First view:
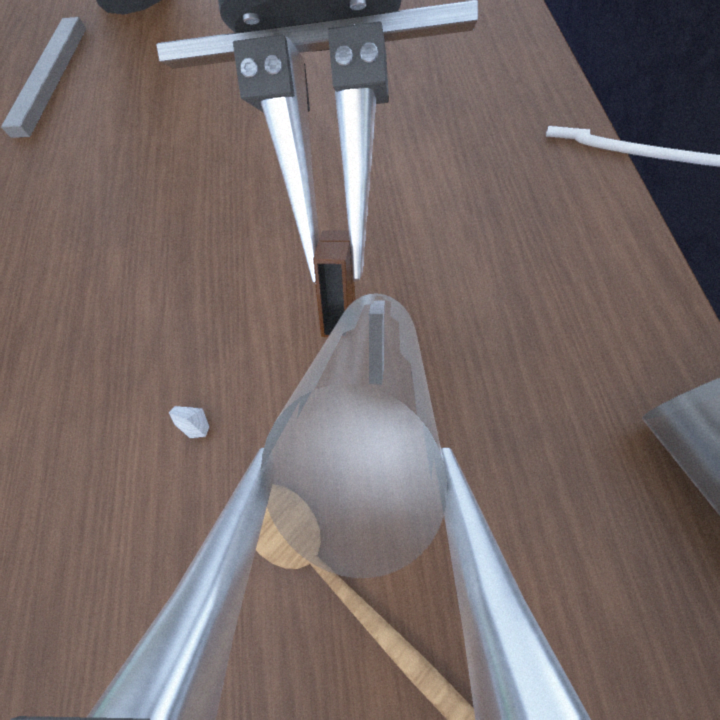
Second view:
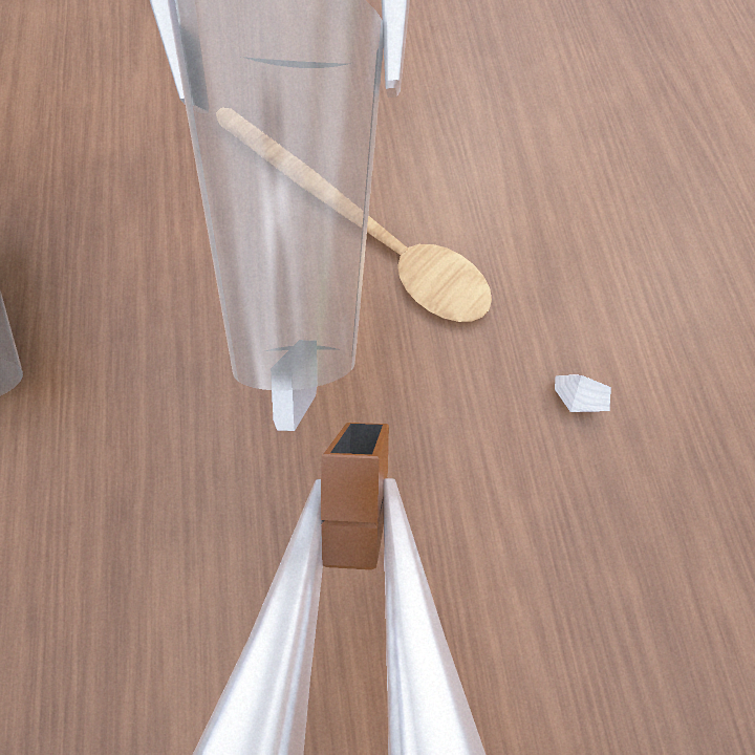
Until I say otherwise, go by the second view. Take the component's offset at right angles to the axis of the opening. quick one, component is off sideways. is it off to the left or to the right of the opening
to the left
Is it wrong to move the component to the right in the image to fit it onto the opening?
No
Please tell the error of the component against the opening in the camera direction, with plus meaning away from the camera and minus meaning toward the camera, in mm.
+14 mm
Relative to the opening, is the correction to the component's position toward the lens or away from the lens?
Toward the lens
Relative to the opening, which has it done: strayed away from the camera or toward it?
away
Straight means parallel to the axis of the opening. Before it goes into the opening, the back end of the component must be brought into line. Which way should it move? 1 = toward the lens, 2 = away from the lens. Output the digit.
2
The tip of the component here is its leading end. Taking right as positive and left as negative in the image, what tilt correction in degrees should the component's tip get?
-2°
